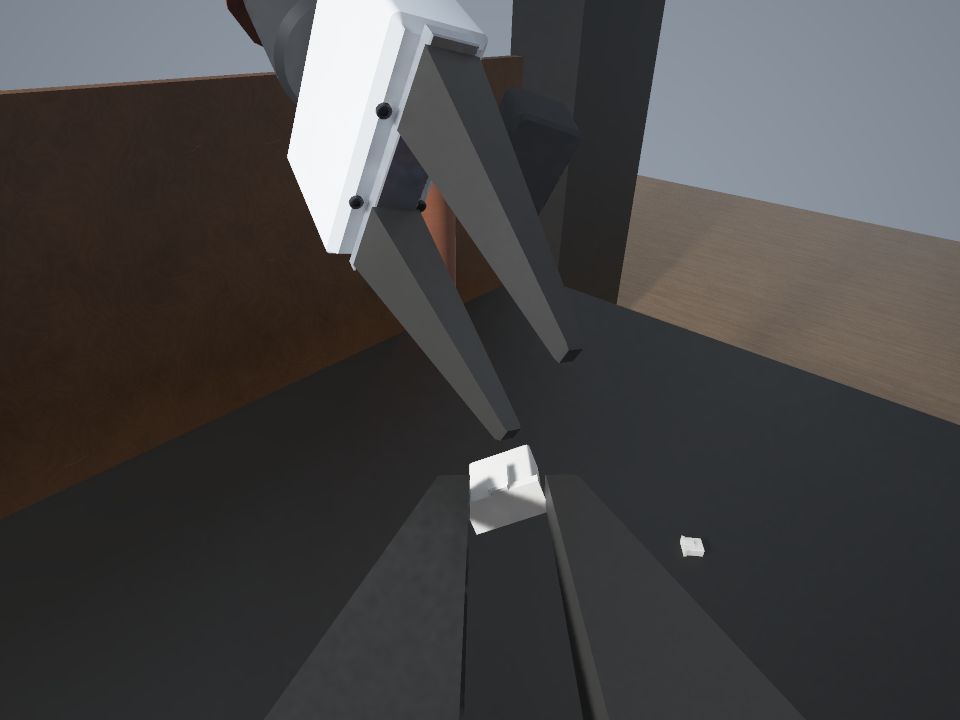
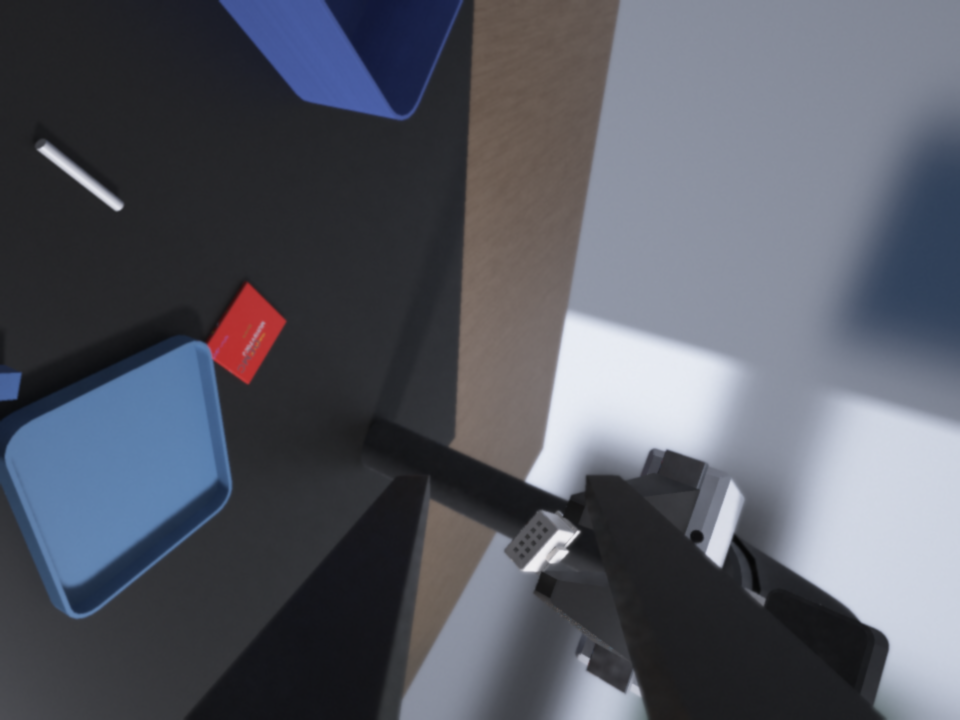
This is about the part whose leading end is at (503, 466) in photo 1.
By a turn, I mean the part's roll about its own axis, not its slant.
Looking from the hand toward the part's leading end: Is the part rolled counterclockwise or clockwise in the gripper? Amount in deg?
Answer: counterclockwise, 20.8 degrees
